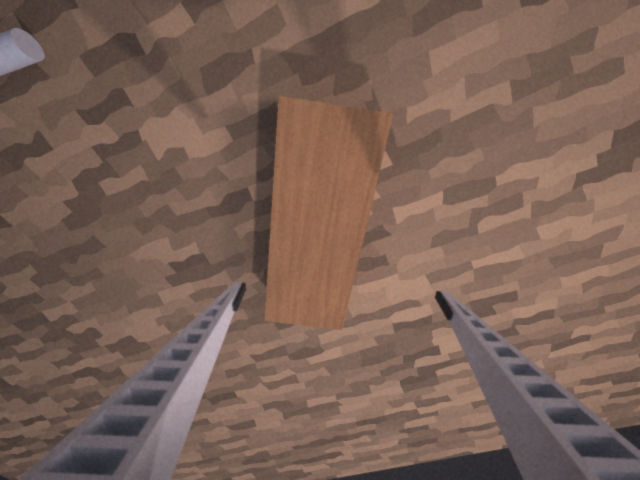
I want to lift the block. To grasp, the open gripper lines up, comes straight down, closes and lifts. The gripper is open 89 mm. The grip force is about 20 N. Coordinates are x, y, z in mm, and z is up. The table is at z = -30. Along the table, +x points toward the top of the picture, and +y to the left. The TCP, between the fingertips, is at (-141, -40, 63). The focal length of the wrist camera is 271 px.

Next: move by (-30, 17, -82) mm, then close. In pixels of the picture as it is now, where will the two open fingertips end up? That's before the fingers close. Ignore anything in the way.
(257, 255) and (369, 260)

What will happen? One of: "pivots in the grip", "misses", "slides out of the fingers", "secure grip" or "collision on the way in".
secure grip
